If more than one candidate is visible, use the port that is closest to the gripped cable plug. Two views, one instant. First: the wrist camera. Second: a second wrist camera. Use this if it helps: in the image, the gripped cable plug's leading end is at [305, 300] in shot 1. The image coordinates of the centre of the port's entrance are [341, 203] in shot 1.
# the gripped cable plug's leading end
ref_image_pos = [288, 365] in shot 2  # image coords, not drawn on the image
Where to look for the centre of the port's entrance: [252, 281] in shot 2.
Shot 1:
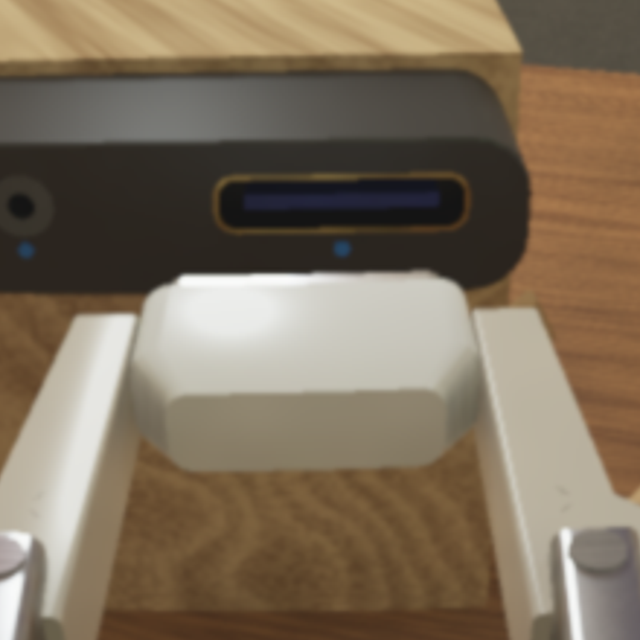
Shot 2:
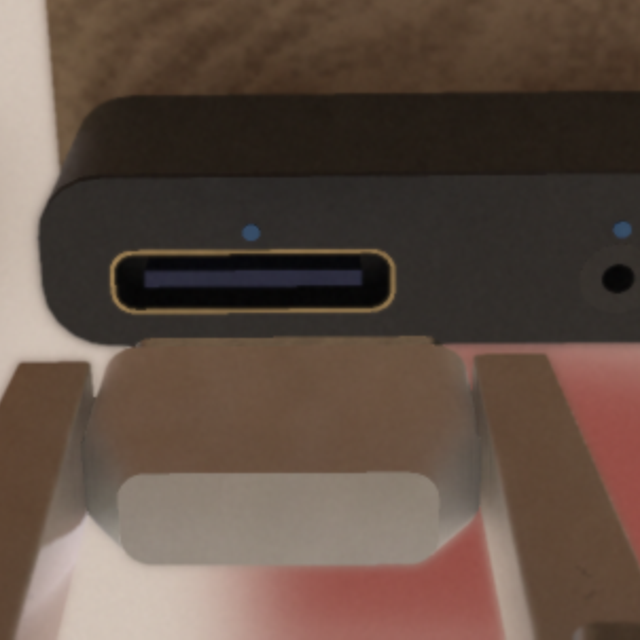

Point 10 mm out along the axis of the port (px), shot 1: [343, 238]
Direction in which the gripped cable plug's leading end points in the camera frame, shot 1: [-0.01, -0.36, 0.93]
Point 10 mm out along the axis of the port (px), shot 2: [248, 323]
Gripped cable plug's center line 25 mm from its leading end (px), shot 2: [278, 516]
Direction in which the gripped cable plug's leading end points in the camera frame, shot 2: [0.02, -0.35, 0.94]
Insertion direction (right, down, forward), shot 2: [0.01, -0.35, 0.93]
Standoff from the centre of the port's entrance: 22.0 mm
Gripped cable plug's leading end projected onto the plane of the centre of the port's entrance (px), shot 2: [291, 267]
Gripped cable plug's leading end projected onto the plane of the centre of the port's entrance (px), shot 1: [306, 216]
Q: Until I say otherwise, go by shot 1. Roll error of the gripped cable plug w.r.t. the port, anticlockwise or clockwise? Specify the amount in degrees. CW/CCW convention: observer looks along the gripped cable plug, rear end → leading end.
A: 0°
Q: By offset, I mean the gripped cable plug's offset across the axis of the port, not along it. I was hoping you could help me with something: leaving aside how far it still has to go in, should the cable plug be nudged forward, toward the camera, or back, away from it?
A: forward
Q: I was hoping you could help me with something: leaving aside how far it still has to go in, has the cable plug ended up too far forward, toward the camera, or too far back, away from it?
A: back
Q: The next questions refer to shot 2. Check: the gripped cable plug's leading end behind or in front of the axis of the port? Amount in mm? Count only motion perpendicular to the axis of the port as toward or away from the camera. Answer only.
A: In front, 2.1 mm
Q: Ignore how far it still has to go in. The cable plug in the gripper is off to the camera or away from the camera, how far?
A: To the camera, 2.1 mm.
